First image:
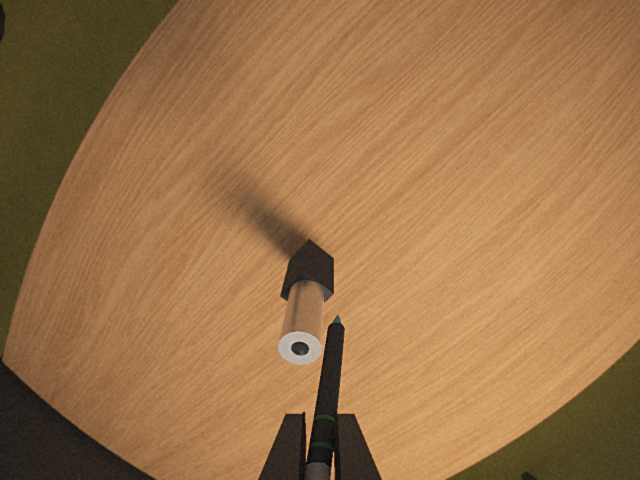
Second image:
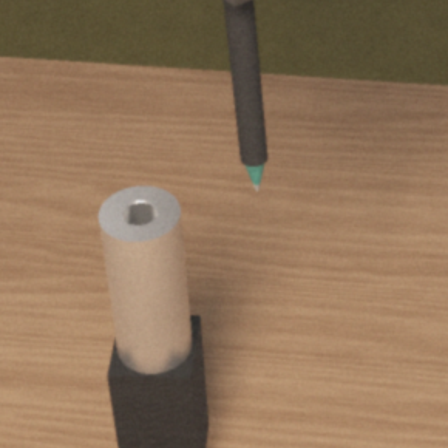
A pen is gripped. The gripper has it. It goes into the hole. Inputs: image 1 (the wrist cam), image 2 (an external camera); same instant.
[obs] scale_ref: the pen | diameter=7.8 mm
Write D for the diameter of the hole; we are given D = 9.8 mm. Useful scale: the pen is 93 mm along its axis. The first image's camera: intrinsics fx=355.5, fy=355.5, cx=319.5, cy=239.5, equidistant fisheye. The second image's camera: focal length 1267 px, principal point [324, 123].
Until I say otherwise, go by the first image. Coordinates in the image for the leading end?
[337, 314]
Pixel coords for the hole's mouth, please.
[299, 348]
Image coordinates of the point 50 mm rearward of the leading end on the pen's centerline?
[328, 390]
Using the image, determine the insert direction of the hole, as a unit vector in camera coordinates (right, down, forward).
[0.03, -0.38, 0.93]
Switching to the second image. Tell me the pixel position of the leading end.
[257, 190]
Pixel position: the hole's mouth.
[139, 213]
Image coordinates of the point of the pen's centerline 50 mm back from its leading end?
[242, 43]
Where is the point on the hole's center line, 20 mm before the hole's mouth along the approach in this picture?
[133, 161]
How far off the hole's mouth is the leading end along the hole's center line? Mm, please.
7.4 mm
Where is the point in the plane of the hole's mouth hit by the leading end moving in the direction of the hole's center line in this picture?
[258, 209]
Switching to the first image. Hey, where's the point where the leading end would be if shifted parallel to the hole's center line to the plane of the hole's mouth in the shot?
[337, 306]
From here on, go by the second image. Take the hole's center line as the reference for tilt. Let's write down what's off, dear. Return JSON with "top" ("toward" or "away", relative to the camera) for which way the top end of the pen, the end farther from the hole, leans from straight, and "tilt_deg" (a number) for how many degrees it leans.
{"top": "away", "tilt_deg": 3}
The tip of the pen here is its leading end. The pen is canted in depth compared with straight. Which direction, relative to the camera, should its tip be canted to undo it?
Away from the camera
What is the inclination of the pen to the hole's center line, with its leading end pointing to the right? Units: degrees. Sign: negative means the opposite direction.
+3
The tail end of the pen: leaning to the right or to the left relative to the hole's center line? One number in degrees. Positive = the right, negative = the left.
-3
